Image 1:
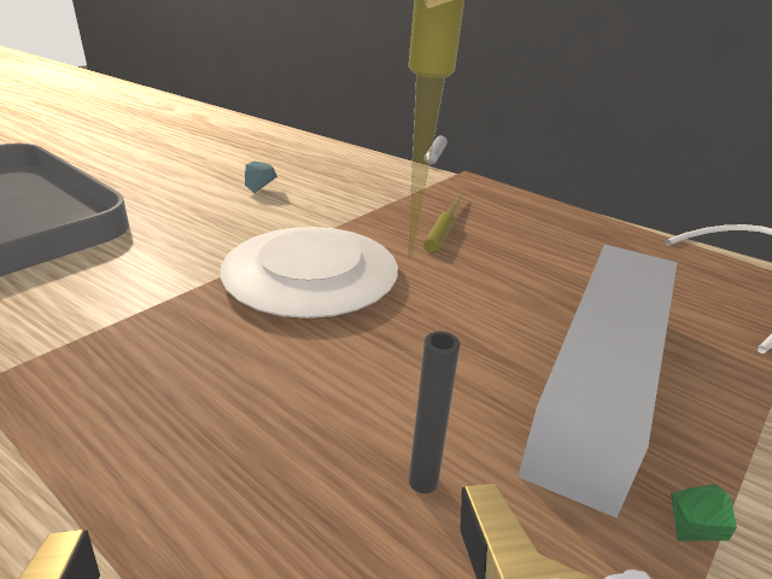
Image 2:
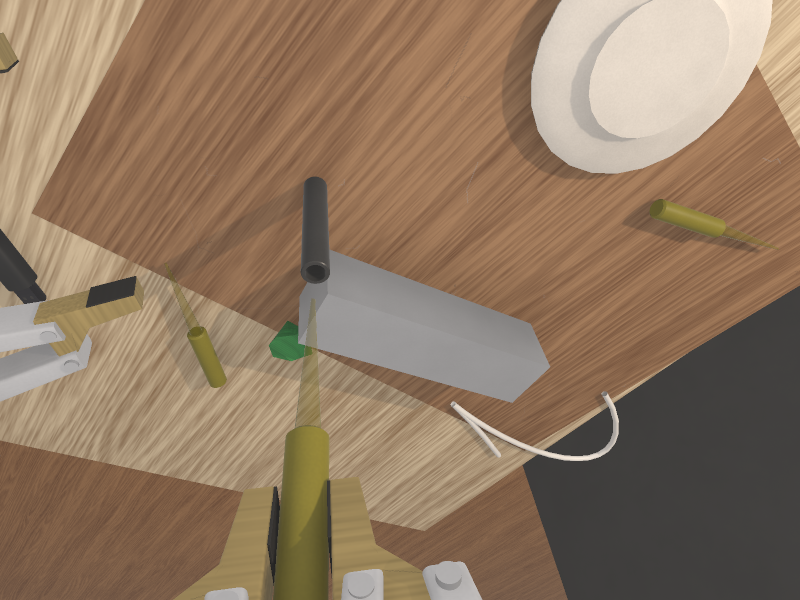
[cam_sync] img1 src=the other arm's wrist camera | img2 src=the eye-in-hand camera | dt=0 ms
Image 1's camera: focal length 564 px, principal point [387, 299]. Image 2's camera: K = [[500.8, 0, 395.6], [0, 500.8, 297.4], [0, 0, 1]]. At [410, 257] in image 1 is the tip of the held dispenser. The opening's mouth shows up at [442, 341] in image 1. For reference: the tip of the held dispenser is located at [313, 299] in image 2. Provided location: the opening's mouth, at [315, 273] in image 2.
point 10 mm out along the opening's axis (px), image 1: [446, 314]
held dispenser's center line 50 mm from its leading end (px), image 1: [431, 68]
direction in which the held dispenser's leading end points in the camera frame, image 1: [-0.08, 0.82, 0.57]
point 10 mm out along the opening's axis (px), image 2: [315, 290]
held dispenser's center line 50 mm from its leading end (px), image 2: [307, 438]
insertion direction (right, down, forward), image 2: [-0.12, -0.66, 0.74]
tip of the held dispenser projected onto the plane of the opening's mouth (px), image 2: [313, 247]
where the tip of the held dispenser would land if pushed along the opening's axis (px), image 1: [402, 339]
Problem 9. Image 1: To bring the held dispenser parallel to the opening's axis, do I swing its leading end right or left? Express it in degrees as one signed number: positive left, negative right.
-1
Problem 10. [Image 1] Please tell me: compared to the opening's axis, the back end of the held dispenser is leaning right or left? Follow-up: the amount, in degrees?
right, 1°
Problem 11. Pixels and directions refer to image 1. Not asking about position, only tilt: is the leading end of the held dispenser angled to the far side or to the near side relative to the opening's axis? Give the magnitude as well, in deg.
far side, 1°
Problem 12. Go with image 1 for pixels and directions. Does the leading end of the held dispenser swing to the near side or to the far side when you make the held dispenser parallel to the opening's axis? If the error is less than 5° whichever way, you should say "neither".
neither
